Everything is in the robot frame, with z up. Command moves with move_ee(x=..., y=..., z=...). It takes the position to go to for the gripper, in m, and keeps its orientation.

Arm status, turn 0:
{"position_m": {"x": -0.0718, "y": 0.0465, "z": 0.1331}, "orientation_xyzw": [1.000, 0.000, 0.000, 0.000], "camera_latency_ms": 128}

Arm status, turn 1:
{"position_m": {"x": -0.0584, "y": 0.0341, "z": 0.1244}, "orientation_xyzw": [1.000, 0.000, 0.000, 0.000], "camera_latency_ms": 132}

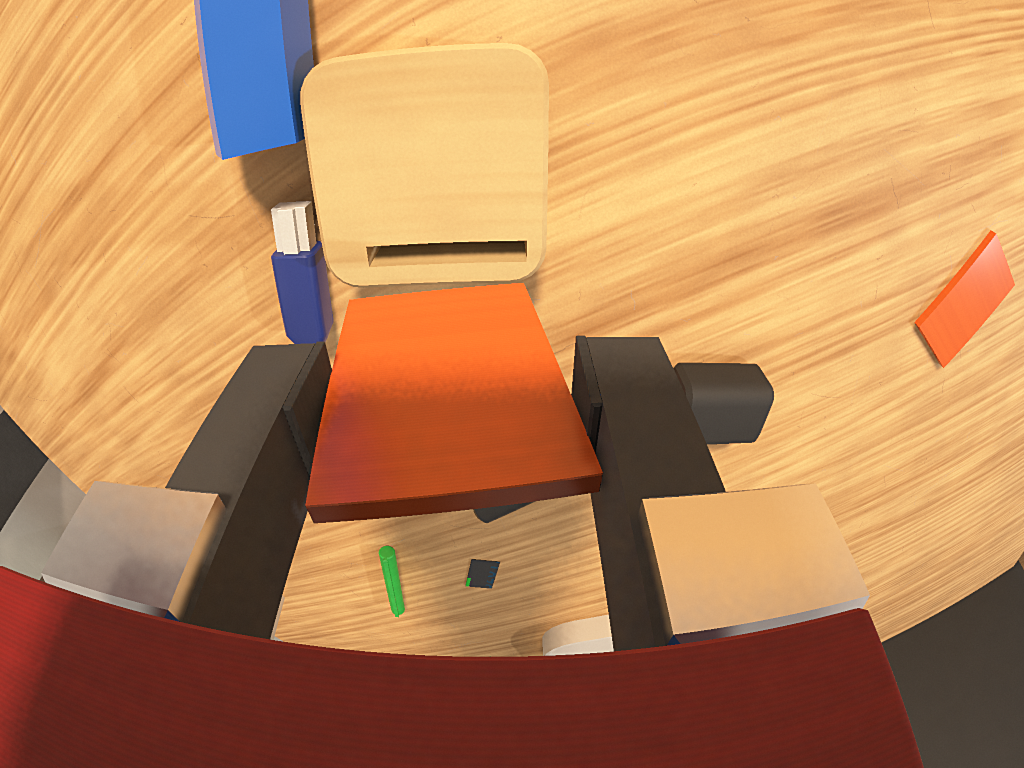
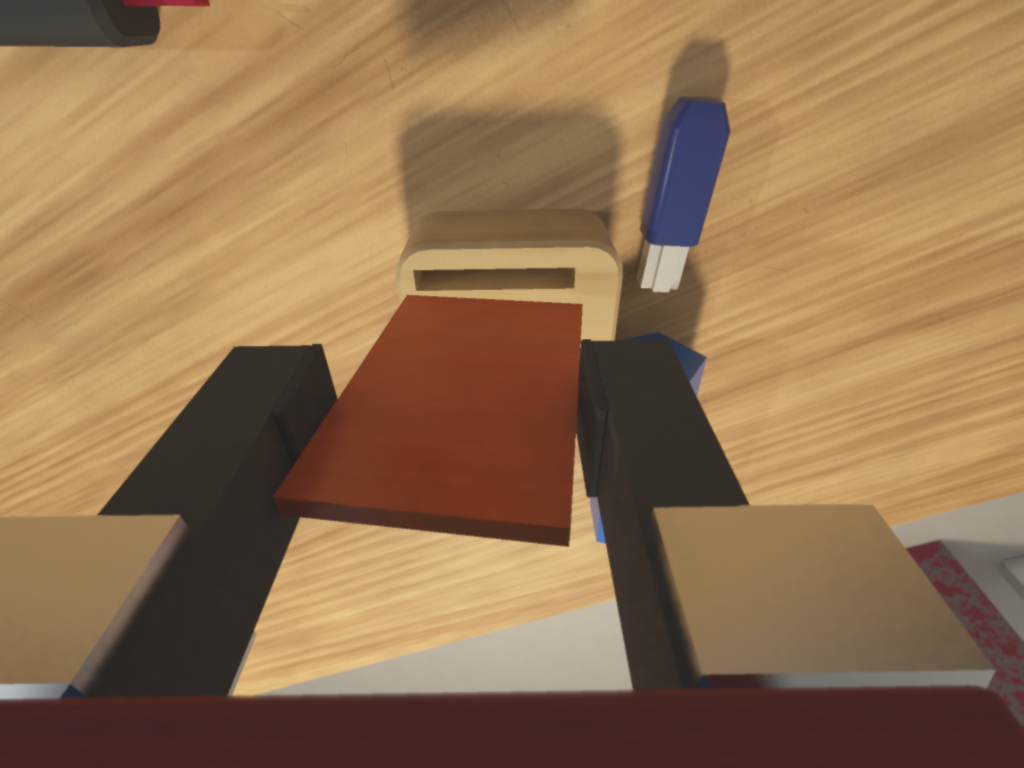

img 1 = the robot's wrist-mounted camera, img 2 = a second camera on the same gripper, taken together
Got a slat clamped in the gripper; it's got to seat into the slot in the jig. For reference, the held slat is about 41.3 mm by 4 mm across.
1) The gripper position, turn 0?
{"x": -0.0718, "y": 0.0465, "z": 0.1331}
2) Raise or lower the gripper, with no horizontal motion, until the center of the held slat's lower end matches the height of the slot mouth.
move_ee(x=-0.0584, y=0.0341, z=0.1037)
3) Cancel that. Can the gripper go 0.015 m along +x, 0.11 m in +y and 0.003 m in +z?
move_ee(x=-0.0434, y=0.1441, z=0.1274)
